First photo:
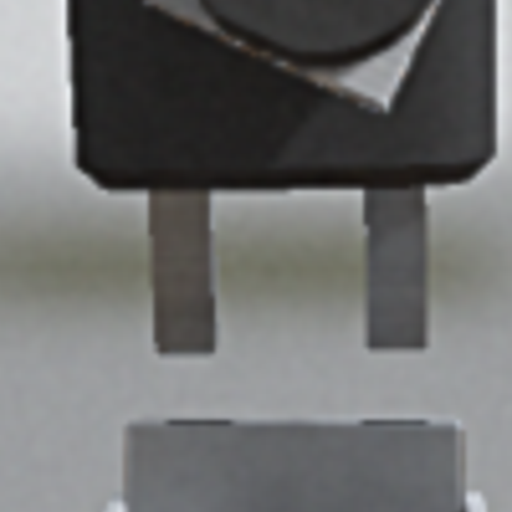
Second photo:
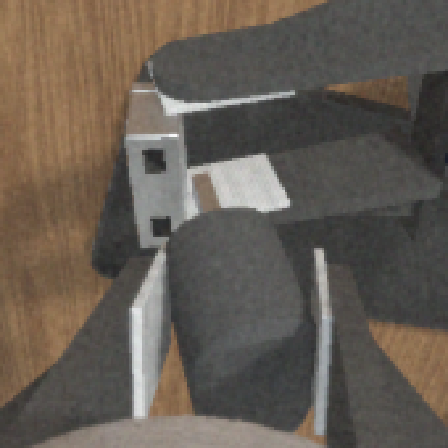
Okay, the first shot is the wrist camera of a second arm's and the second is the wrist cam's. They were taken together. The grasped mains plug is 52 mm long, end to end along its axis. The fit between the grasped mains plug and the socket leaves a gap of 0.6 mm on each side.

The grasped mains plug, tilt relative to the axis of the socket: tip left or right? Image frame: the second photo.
left

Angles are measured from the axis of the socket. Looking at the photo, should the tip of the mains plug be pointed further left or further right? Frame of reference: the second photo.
It should be pointed further right.

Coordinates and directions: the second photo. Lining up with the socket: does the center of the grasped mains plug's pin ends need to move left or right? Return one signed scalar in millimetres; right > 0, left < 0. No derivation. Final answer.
-10.8

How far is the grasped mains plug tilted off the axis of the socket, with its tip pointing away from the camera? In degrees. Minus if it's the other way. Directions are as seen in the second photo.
-0.3
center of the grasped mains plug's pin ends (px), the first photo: [292, 350]
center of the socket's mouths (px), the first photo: [297, 420]
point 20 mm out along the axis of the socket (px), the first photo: [297, 243]
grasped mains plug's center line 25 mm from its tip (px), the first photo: [285, 110]
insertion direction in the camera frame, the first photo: [0.00, 1.00, -0.02]
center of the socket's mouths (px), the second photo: [158, 195]
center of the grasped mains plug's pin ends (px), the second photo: [201, 216]
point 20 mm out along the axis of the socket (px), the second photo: [155, 253]
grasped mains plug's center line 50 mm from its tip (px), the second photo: [258, 390]
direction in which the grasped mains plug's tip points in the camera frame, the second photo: [-0.30, -0.65, 0.70]
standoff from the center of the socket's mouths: 8.0 mm
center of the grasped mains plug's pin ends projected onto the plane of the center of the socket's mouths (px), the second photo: [201, 194]
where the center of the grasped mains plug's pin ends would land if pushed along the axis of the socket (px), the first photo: [292, 426]
